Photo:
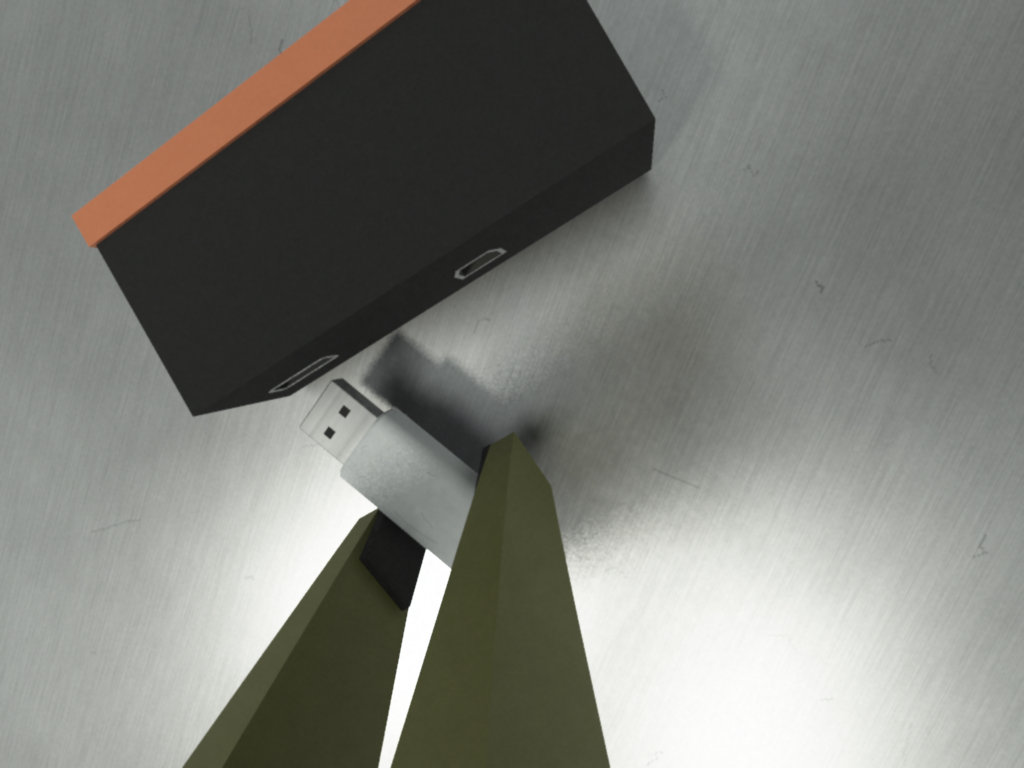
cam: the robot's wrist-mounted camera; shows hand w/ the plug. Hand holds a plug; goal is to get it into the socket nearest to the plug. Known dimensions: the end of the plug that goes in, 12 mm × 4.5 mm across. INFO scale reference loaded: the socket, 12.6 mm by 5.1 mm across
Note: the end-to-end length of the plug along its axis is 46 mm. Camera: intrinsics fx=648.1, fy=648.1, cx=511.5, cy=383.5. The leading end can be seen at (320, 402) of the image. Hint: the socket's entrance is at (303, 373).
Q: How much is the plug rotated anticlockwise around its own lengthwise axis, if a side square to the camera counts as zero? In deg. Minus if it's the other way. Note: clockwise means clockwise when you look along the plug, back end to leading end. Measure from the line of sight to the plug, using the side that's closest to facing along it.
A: 23
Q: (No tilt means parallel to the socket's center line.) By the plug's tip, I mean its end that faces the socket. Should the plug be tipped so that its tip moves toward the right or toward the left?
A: Its tip should move toward the right.
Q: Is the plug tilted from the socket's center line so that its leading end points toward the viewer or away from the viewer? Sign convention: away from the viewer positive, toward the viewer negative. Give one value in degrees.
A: 11
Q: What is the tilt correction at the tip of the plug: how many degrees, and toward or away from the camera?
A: 11° toward the camera
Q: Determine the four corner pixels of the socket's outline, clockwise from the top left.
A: (271, 390), (323, 358), (335, 356), (285, 388)
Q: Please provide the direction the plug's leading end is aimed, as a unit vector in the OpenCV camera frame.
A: [-0.78, -0.62, 0.10]
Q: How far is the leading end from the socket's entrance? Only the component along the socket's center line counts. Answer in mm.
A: 6.4 mm
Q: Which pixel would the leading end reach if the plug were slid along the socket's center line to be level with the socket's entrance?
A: (303, 373)
